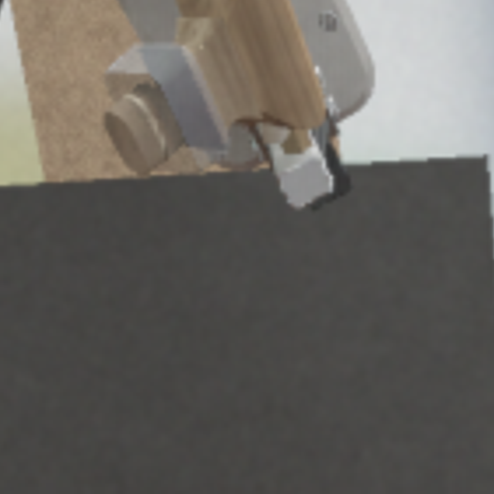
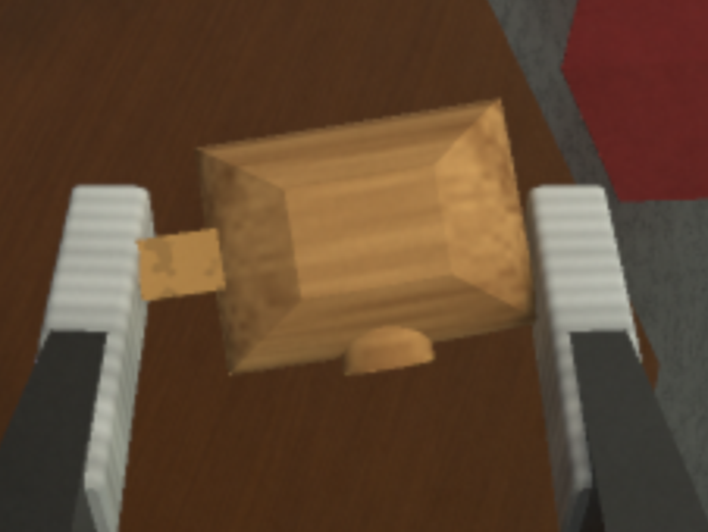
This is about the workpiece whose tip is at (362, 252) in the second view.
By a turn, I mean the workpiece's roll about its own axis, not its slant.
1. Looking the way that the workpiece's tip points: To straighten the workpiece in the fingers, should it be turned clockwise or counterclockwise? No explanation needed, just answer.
clockwise
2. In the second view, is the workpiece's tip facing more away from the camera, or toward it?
away
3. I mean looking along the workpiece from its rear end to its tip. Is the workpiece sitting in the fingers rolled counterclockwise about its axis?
yes
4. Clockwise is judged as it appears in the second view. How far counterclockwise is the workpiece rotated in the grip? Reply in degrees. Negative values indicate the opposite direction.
+9
